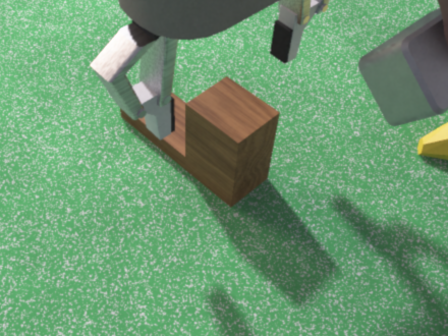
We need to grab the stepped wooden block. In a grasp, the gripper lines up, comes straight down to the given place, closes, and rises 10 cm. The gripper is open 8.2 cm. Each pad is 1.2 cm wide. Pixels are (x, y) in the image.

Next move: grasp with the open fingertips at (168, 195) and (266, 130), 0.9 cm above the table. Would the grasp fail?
No.
